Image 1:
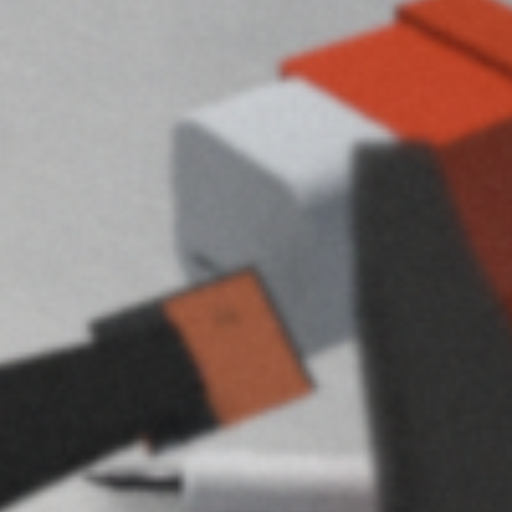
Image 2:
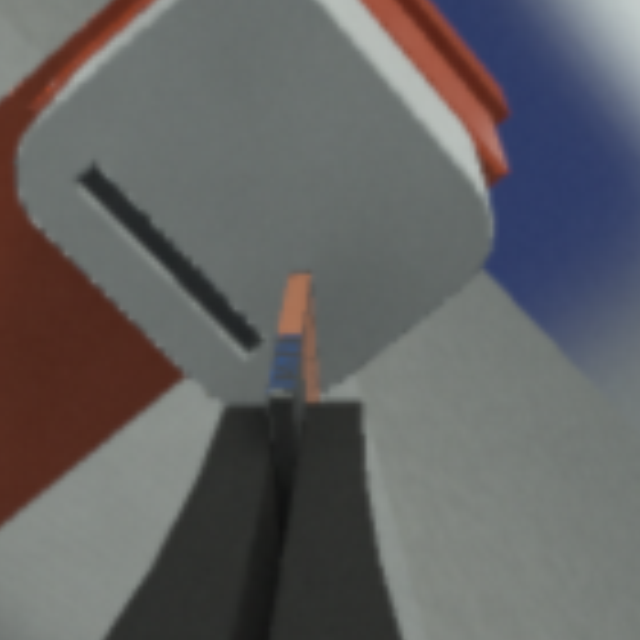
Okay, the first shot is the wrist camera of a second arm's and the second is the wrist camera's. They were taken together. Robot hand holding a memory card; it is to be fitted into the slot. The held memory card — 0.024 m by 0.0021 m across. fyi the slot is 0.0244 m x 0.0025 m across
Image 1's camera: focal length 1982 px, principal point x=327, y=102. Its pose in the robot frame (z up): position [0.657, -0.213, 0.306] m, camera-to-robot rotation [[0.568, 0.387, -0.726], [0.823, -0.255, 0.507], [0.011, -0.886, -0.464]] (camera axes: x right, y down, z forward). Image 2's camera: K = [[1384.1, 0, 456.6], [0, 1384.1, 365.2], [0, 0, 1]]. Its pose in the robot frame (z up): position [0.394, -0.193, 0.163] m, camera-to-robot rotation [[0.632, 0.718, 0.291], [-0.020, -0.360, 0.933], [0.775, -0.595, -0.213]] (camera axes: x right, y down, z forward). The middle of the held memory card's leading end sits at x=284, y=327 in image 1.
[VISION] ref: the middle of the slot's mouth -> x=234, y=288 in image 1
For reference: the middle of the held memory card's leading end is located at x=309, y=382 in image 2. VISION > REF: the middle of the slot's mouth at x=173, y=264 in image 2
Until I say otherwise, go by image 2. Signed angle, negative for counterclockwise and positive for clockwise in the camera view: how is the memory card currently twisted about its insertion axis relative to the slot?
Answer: 37.4°
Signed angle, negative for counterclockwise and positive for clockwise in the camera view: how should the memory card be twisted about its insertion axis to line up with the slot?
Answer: -37.4°
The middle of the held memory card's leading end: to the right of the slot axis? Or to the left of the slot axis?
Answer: Right
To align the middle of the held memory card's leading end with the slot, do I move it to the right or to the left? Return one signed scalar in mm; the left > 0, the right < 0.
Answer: 15.7
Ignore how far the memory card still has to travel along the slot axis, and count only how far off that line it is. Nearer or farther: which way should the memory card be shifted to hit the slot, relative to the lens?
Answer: Nearer
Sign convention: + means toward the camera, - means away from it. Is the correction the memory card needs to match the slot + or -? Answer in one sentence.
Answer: The correction is +.
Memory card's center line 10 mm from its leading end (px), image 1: x=234, y=346
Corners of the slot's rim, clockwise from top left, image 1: x=194, y=253, x=277, y=313, x=277, y=326, x=194, y=265
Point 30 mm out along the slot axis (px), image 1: x=88, y=349
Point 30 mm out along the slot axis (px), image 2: x=127, y=391
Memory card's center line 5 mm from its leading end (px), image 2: x=306, y=401
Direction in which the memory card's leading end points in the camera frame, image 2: [-0.06, -0.37, 0.93]
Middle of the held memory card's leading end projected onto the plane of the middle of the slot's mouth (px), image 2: x=309, y=371
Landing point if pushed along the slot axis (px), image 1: x=297, y=322
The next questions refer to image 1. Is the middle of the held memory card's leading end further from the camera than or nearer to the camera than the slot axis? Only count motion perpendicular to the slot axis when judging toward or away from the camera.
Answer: Nearer
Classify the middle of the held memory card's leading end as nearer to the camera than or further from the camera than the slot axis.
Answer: Nearer
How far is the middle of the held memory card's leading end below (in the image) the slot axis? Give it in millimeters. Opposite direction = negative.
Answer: 9.4
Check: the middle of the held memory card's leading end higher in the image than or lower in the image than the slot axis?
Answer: Lower
